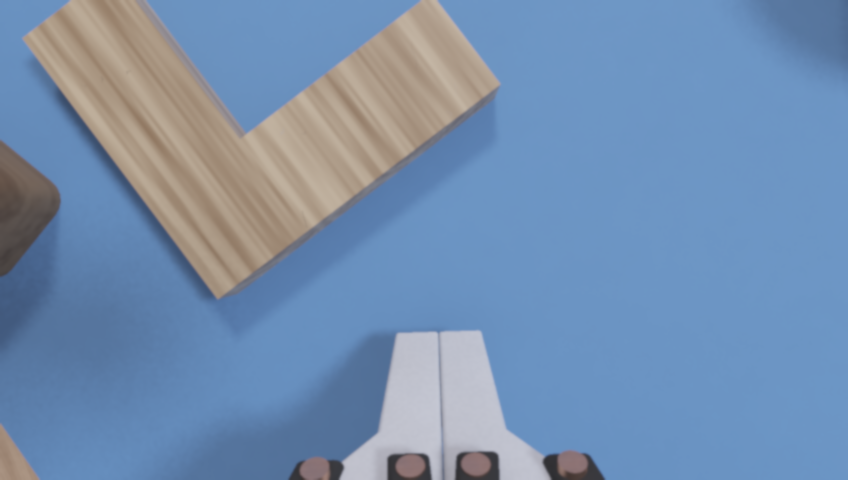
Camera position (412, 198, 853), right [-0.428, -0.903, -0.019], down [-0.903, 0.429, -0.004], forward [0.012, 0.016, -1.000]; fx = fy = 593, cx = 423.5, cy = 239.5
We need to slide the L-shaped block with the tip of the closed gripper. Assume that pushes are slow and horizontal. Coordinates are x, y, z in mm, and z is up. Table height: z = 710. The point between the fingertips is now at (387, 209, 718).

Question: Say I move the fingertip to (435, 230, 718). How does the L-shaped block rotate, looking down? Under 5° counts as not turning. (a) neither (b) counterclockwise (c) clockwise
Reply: c
